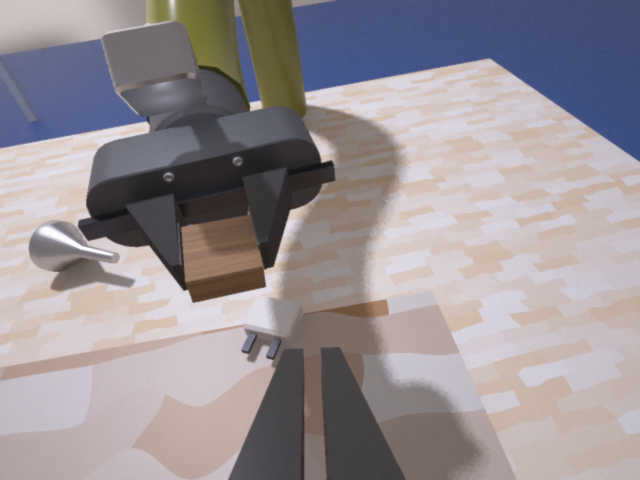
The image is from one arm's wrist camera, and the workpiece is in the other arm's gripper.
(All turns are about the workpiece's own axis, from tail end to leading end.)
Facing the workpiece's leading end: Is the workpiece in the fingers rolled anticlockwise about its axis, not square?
no

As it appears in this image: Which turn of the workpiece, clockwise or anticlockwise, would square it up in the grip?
anticlockwise

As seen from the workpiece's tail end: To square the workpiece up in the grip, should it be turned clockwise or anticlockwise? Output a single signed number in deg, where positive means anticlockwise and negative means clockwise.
-5

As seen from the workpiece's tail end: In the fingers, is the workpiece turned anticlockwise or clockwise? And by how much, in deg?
5° anticlockwise
